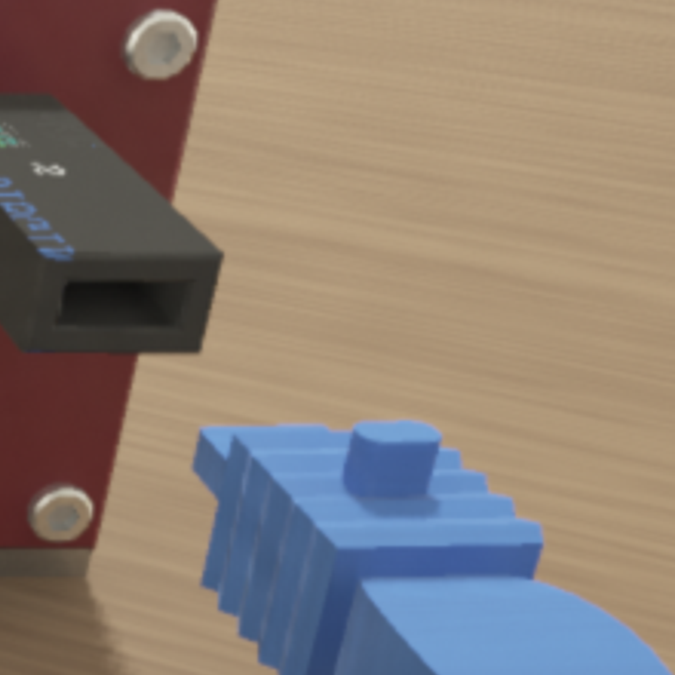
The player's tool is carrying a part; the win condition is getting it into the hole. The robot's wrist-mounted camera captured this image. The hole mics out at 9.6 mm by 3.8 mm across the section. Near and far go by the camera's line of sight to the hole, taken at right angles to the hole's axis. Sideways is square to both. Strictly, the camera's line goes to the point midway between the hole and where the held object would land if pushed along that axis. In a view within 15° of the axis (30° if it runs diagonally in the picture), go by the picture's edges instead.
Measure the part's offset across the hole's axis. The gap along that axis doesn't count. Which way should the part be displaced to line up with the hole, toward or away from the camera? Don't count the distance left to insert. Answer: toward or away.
toward

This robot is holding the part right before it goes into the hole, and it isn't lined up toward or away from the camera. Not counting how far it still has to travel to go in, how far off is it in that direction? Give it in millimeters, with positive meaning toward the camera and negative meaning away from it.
-4.1 mm
